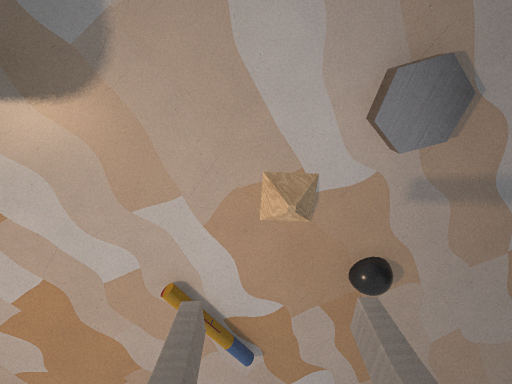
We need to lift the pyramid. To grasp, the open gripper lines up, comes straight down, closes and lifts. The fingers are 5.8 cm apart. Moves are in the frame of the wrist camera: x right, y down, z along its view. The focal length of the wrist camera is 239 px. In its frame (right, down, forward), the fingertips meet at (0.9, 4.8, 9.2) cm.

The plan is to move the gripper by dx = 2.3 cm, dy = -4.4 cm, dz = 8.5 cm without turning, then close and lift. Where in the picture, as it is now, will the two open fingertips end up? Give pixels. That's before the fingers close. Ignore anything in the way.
(259, 197) and (337, 195)

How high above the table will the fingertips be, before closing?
2.5 cm

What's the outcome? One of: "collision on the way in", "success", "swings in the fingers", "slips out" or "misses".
misses
